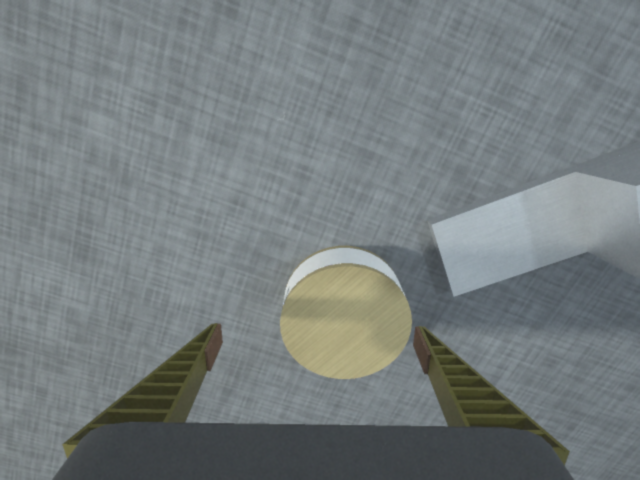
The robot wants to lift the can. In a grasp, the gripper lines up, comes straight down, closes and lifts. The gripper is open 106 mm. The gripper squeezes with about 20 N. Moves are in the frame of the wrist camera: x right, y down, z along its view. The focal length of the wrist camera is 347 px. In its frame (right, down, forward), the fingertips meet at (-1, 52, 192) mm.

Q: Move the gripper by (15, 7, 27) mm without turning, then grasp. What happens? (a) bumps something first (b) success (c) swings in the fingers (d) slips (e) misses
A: e

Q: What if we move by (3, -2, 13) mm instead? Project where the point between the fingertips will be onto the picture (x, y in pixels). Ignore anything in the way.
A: (323, 325)

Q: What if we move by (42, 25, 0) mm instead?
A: (393, 380)

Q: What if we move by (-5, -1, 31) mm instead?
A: (309, 319)
